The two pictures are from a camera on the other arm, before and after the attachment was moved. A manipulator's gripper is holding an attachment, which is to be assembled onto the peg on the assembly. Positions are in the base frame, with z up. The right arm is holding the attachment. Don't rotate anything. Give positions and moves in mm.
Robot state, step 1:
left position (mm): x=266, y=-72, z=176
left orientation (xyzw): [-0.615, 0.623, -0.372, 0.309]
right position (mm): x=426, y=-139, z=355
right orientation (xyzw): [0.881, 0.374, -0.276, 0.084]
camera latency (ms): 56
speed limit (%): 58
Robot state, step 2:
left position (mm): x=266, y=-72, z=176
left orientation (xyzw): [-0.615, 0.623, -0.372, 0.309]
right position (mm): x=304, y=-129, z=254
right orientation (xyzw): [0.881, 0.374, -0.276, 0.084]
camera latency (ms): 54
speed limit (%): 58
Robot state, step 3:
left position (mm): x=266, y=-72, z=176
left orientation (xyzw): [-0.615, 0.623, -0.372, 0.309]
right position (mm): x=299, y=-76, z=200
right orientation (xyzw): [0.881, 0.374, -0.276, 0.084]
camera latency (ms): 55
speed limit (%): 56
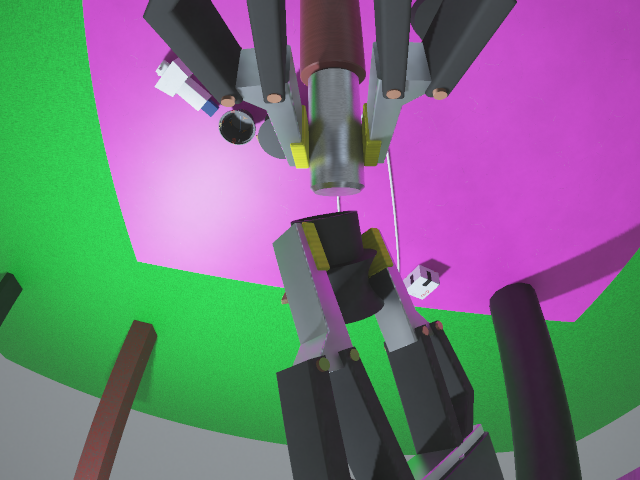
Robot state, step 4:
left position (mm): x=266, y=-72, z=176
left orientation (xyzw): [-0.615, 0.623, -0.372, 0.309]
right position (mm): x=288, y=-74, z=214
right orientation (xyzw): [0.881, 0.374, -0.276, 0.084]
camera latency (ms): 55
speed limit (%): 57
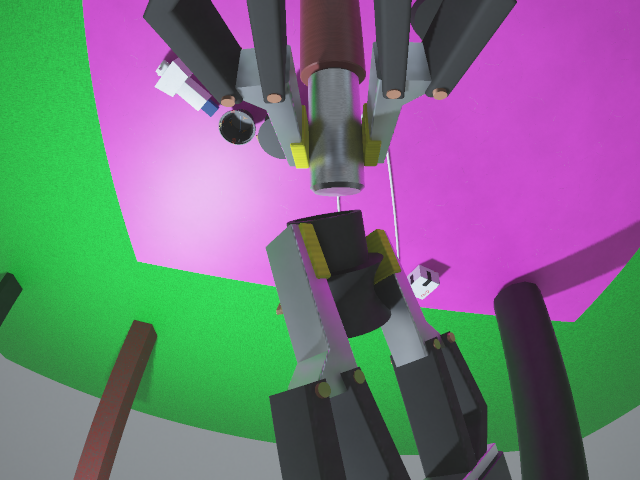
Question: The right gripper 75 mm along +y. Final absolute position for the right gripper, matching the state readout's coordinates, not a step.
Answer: x=288, y=1, z=214
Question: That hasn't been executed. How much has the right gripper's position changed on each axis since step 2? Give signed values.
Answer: x=-16, y=55, z=-40
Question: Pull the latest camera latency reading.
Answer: 55 ms
